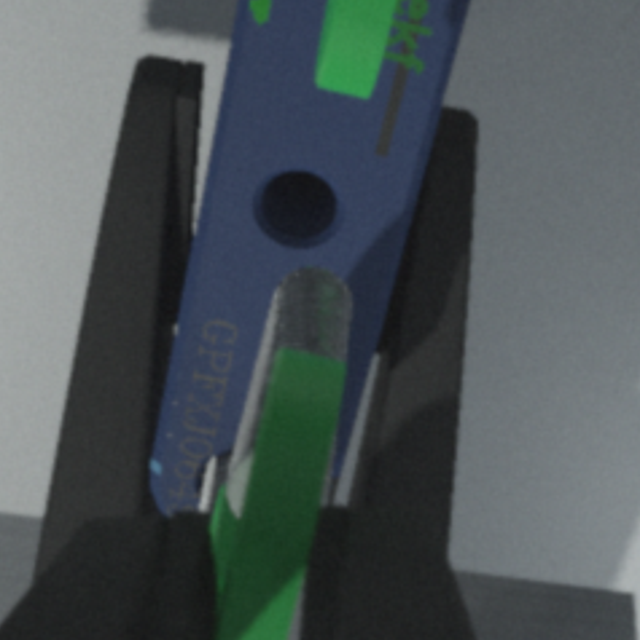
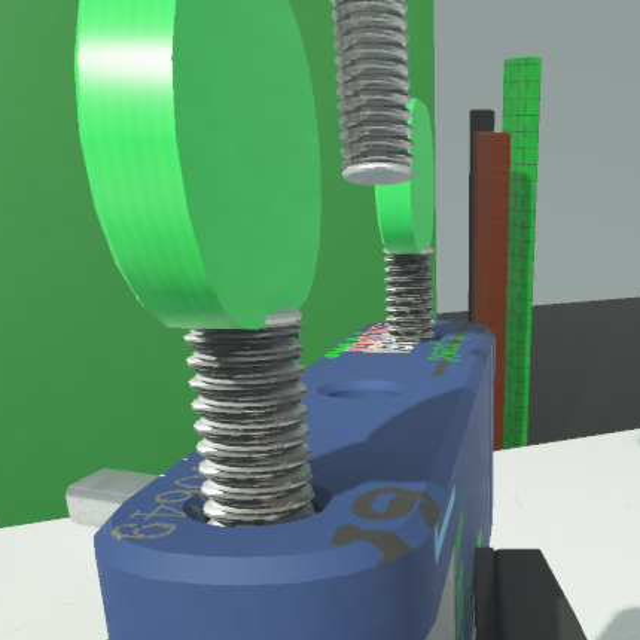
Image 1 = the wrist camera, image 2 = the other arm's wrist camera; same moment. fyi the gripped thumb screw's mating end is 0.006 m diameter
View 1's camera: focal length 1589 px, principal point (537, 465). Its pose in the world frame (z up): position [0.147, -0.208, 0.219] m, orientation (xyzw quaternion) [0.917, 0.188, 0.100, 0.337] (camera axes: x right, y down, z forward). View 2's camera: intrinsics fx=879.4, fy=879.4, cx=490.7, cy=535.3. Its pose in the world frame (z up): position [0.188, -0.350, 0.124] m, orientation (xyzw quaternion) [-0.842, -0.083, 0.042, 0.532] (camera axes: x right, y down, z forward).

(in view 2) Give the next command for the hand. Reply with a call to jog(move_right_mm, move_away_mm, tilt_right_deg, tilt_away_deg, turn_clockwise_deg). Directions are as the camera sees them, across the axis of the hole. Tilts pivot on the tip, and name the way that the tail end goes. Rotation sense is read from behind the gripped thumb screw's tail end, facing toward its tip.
jog(-1.9, -0.9, 1, -11, 0)
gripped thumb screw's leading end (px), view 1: (313, 301)
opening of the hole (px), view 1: (298, 208)
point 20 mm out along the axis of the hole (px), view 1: (284, 331)
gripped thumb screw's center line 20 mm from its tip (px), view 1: (294, 402)
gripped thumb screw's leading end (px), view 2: (378, 178)
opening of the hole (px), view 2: (363, 388)
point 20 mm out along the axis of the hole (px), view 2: (352, 134)
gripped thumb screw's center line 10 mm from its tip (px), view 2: (371, 43)
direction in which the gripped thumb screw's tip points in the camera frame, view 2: [0.04, 0.98, 0.17]
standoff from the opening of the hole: 16.9 mm
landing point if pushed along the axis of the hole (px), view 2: (385, 386)
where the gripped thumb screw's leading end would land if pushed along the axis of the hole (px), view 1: (322, 200)
